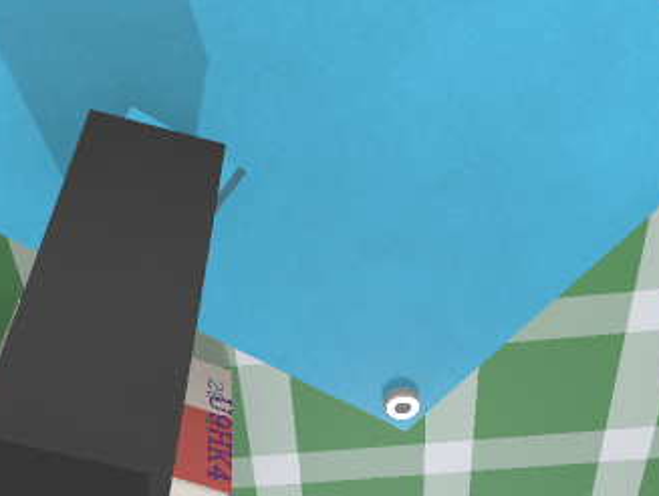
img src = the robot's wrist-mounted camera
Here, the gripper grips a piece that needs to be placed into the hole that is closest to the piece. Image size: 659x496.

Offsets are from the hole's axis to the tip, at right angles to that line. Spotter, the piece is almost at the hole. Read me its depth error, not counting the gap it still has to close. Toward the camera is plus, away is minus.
+3.5 mm
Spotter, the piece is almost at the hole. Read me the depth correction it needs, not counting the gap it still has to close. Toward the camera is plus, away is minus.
-3.5 mm
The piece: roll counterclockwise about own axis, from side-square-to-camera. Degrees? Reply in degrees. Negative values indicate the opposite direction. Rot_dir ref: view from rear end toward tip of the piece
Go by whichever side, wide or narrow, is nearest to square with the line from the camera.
1
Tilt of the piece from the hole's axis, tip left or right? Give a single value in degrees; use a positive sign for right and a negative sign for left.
4
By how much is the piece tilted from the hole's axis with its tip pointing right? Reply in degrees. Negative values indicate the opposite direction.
4
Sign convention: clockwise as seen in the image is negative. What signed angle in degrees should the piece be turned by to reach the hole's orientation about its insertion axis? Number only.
-19
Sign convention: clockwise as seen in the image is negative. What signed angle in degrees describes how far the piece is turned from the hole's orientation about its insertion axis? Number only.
19
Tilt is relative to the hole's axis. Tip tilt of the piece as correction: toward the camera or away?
As correction, the tip should be tilted 5° away from the camera.
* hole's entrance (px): [157, 188]
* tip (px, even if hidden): [147, 176]
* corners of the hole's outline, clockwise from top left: [131, 106], [247, 171], [179, 260], [69, 204]
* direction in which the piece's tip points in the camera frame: [0.11, -0.70, 0.71]
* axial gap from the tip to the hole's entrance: 2.8 mm
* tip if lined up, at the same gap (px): [155, 199]
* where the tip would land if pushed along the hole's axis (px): [148, 165]
